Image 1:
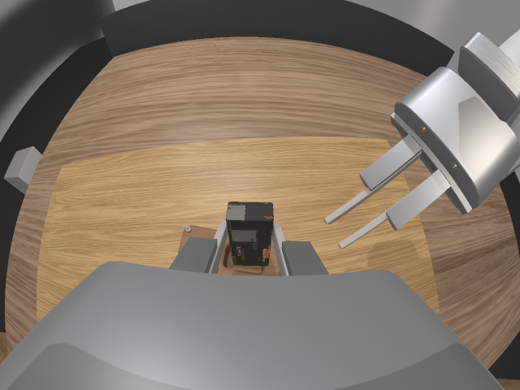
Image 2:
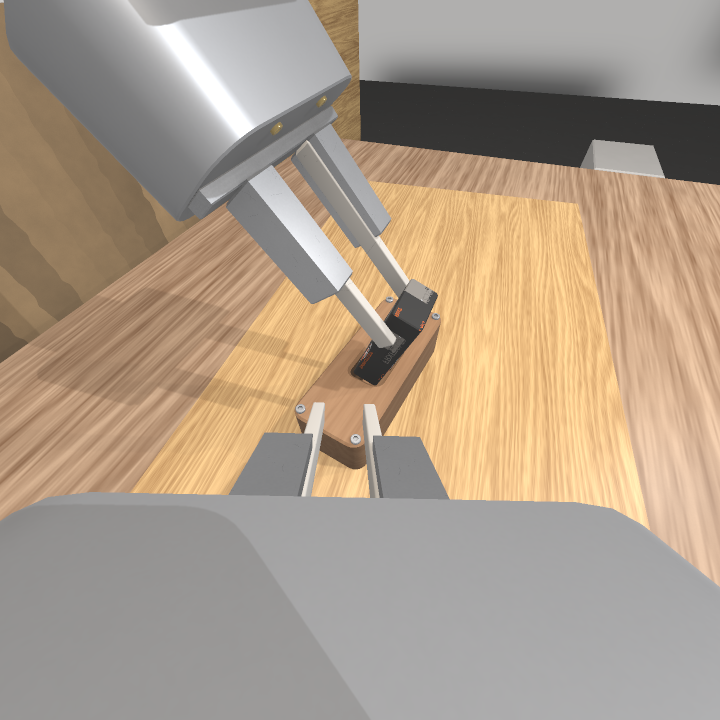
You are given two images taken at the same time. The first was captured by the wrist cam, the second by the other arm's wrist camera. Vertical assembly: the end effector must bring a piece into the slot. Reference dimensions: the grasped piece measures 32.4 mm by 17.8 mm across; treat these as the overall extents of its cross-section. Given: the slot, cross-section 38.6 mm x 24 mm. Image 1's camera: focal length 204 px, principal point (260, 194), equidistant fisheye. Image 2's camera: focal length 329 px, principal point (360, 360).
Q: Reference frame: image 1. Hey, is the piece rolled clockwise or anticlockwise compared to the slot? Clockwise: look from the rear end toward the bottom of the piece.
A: anticlockwise
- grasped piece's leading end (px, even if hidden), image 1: (251, 257)
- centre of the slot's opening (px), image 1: (244, 258)
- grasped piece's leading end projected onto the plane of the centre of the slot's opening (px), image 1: (251, 258)
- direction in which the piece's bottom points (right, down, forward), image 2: [-0.32, 0.49, 0.81]
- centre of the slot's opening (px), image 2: (376, 360)
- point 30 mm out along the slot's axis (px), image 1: (242, 252)
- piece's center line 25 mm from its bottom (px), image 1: (250, 242)
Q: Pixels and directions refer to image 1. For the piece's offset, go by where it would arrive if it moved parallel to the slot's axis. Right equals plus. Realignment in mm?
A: -6.7 mm
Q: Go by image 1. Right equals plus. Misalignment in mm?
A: 6.7 mm
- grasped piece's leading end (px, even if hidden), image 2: (373, 362)
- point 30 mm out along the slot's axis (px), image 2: (377, 330)
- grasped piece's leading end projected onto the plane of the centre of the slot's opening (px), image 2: (373, 367)
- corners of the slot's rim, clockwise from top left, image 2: (375, 336), (404, 348), (378, 386), (347, 372)
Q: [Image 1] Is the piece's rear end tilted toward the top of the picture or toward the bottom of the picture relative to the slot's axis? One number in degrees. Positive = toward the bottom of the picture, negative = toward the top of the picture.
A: -21
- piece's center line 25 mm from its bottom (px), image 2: (387, 343)
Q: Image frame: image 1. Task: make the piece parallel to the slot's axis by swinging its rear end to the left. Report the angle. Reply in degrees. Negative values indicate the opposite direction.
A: -1
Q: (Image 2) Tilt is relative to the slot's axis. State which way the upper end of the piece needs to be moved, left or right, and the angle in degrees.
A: Left, 20 degrees
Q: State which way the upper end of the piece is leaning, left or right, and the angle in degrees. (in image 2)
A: Right, 20 degrees
